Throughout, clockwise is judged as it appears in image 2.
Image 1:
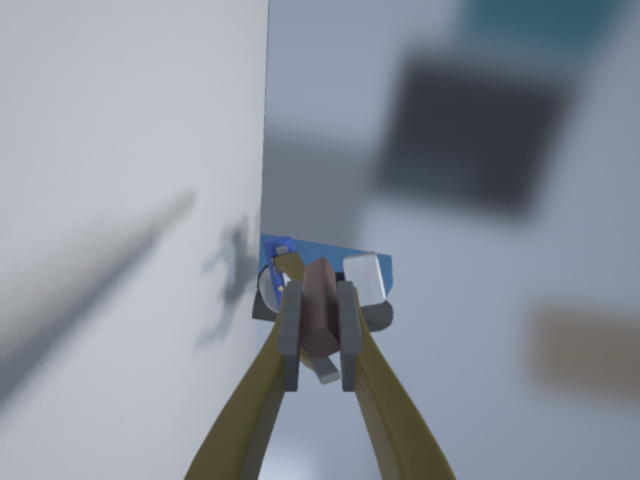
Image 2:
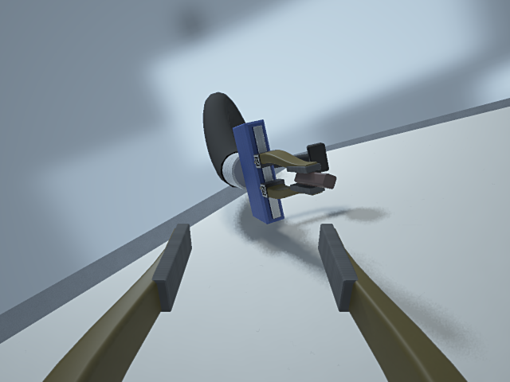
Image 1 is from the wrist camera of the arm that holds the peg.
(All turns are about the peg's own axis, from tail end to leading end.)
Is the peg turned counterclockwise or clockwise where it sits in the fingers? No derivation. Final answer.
clockwise
